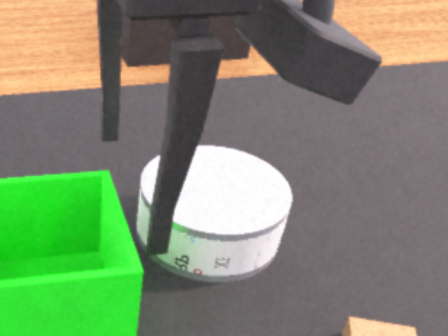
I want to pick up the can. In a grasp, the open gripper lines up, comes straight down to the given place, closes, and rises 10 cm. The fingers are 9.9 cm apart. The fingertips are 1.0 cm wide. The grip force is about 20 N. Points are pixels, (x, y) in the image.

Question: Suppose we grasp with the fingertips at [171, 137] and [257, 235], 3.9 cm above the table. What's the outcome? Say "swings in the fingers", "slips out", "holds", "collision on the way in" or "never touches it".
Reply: never touches it
